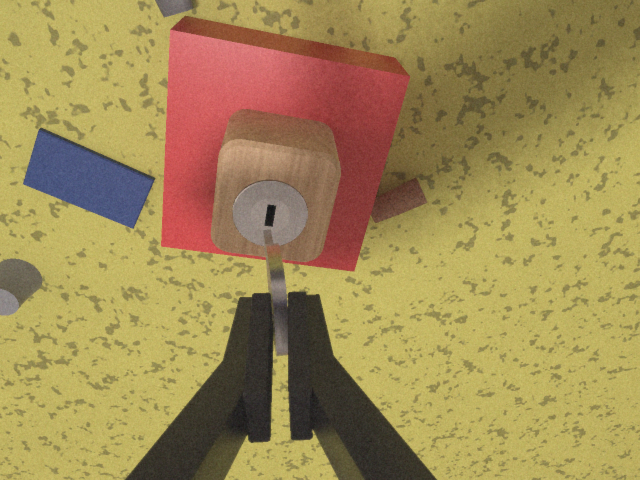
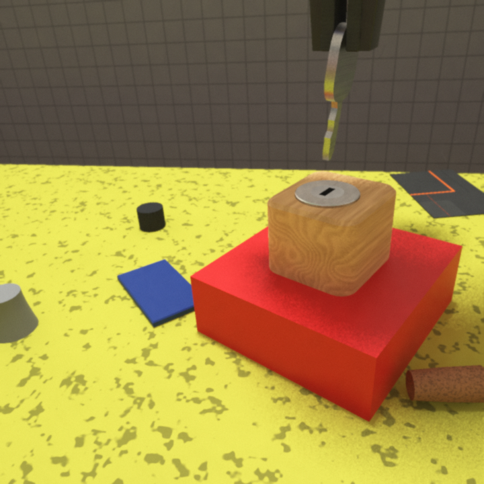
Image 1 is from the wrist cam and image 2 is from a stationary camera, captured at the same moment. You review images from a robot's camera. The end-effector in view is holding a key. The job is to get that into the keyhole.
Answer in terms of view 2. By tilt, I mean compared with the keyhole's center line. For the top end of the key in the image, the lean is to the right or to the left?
right

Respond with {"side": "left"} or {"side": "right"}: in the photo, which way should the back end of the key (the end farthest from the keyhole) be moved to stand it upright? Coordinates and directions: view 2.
{"side": "left"}

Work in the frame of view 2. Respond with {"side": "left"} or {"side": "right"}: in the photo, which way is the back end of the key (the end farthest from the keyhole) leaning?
{"side": "right"}

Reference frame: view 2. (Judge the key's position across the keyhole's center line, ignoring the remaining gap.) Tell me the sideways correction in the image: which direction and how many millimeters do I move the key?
Right, 0.7 mm

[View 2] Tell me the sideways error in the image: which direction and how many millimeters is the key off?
Left, 0.7 mm

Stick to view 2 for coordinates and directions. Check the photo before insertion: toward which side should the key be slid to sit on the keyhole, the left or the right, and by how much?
The right, 0.7 mm

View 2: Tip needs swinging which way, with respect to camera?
Away from the camera.

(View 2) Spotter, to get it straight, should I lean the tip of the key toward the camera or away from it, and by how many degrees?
Away from the camera, 3°

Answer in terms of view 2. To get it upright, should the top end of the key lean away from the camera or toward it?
toward
